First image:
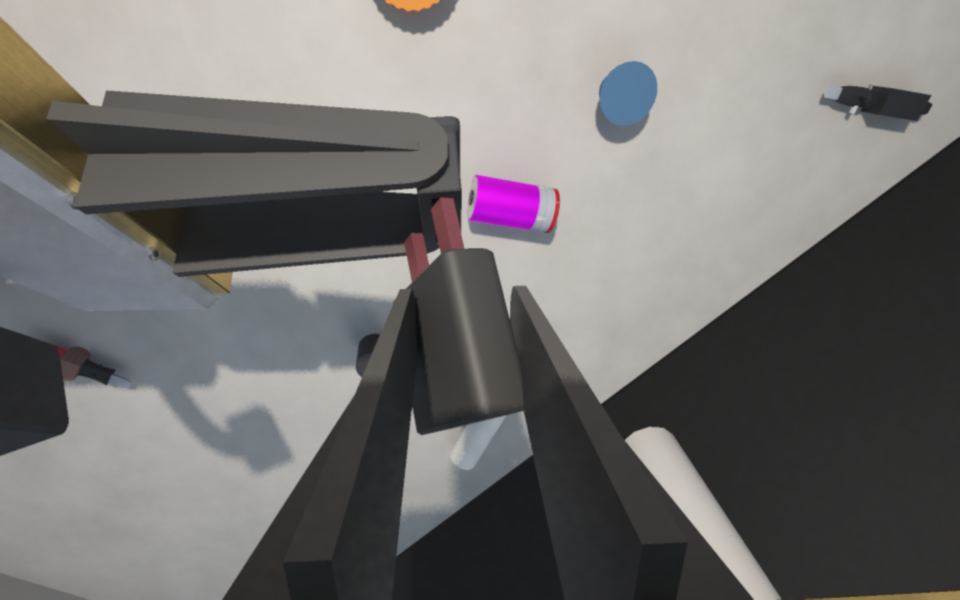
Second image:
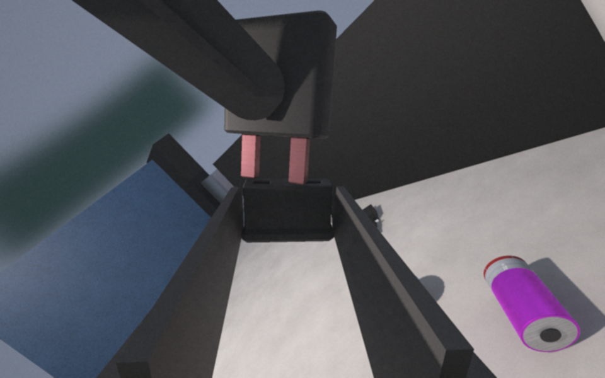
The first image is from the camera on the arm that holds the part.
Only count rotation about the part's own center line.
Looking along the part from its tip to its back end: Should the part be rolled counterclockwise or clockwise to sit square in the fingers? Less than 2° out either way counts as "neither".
clockwise

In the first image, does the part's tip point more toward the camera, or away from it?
away
